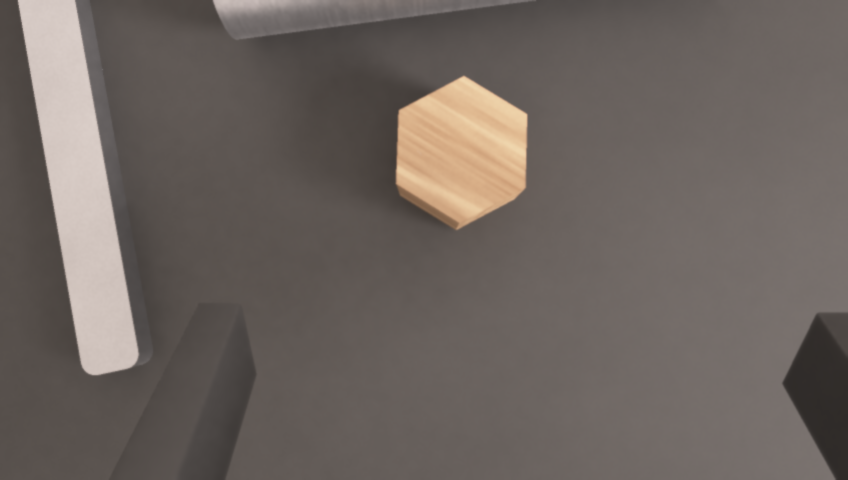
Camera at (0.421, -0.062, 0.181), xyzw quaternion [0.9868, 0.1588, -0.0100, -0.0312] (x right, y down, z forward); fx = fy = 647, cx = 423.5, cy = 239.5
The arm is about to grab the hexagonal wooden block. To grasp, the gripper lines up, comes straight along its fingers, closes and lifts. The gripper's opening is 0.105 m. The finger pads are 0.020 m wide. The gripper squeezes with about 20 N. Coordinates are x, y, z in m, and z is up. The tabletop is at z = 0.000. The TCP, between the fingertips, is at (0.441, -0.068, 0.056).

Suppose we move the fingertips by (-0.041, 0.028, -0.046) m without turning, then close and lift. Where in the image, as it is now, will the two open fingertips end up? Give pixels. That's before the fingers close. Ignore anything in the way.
(187, 178) and (581, 184)

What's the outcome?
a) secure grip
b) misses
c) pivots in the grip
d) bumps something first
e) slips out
a
